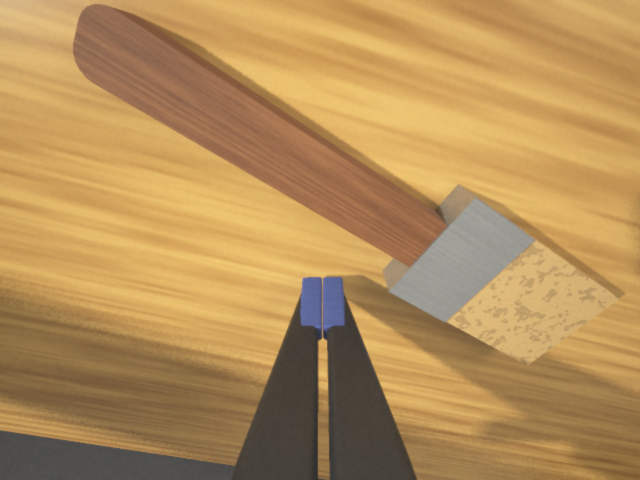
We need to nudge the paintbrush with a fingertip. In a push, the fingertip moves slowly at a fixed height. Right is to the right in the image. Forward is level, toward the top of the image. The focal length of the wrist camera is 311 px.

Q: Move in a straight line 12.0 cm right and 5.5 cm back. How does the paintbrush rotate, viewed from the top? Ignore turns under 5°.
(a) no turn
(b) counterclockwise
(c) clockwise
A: a

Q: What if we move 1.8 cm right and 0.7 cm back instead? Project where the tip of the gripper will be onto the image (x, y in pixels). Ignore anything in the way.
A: (371, 298)
